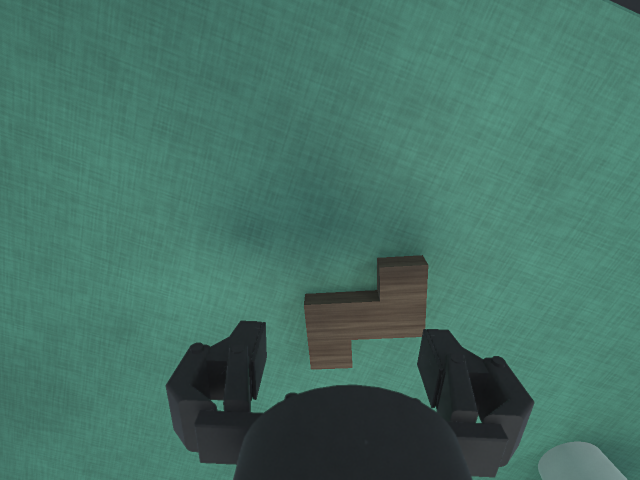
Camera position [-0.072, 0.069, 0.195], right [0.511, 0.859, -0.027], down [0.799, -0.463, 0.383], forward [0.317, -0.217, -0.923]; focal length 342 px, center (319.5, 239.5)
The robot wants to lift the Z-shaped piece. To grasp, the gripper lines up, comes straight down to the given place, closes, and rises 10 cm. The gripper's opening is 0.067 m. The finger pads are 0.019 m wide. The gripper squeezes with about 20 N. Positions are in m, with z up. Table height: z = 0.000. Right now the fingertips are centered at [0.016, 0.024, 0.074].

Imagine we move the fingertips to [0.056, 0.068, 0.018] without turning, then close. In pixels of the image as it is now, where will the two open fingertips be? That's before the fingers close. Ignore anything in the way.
[380, 295] and [493, 299]

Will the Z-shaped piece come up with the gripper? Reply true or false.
false

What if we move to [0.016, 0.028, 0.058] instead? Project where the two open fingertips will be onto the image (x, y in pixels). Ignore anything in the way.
[279, 315] and [420, 321]

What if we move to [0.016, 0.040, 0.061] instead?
[298, 308] and [444, 314]

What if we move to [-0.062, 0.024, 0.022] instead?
[197, 163] and [329, 168]

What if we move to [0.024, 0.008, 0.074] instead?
[246, 365] and [393, 371]

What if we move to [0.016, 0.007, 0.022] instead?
[258, 293] and [372, 298]

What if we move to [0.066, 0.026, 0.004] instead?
[327, 322] and [427, 326]

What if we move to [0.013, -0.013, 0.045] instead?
[214, 328] and [339, 333]

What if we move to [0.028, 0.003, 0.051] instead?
[252, 343] and [380, 348]
